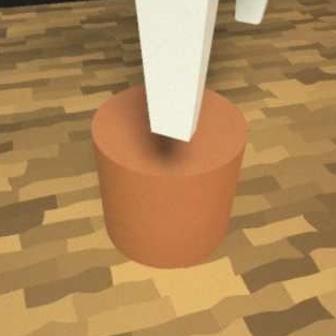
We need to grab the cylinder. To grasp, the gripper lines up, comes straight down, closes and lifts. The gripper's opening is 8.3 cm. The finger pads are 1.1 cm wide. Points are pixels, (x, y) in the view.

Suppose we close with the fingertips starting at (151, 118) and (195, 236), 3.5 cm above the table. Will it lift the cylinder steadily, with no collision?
Yes
